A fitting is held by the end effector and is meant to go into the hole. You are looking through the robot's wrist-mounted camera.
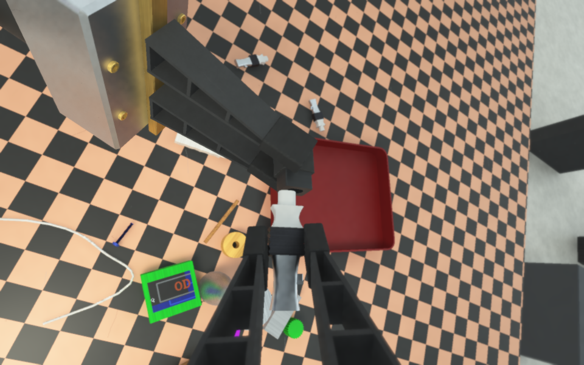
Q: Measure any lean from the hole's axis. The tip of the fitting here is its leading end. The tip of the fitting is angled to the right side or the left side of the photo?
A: It is angled to the right side.
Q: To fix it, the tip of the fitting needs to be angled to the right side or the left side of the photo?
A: It needs to be angled to the left side.
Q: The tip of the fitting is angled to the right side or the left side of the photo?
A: It is angled to the right side.
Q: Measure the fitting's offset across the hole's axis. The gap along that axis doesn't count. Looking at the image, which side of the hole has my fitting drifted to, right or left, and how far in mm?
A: Left, 4 mm
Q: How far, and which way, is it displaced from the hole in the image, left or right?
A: 4 mm left
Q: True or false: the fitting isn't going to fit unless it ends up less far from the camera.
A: False
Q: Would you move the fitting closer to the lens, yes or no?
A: No
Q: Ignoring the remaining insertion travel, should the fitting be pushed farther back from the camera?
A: Yes.
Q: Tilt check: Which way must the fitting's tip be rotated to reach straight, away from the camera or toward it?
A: The tip must be rotated 3° away from the camera.
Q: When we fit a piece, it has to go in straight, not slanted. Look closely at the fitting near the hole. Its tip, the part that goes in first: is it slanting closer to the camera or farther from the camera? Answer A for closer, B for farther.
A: A
